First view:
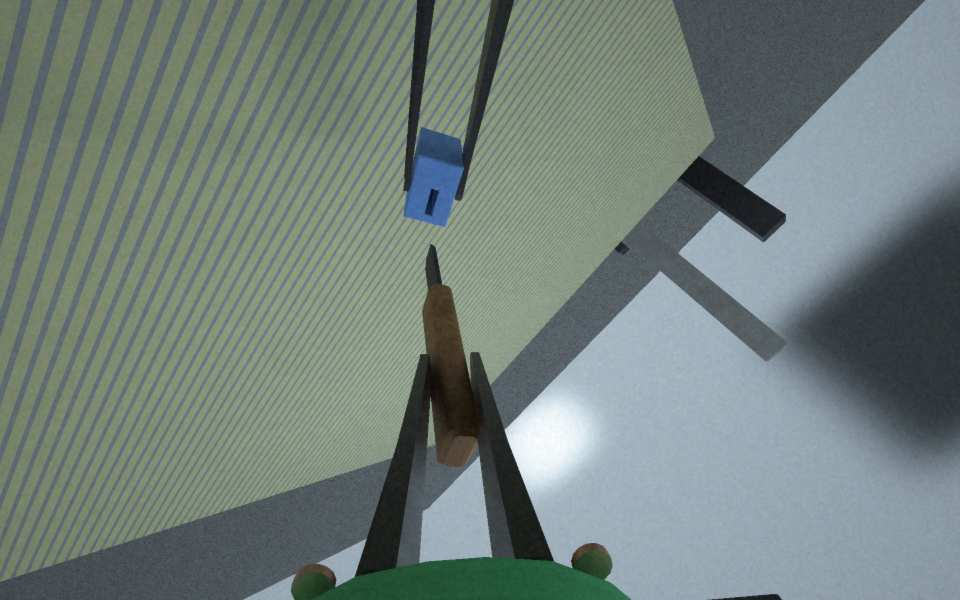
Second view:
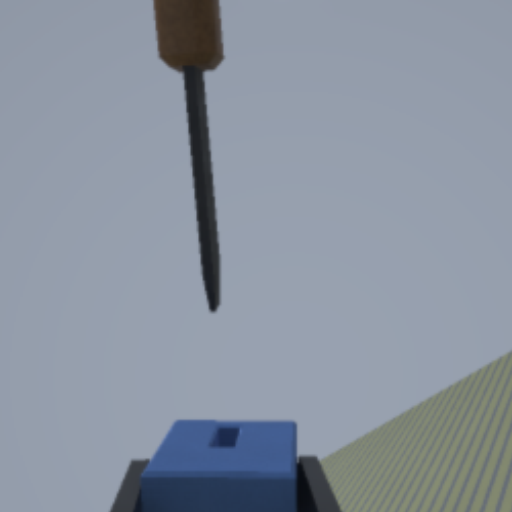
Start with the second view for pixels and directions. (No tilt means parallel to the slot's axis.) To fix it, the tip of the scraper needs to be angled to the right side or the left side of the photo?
It needs to be angled to the left side.
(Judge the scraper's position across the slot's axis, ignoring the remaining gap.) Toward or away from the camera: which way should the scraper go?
Toward the camera
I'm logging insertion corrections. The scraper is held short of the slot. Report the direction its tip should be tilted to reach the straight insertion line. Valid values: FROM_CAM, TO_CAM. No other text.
TO_CAM
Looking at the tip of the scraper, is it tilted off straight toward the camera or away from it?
Away
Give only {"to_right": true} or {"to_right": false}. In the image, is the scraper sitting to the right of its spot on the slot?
{"to_right": false}
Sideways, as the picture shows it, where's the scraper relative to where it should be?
Too far left
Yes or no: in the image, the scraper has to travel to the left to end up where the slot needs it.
No
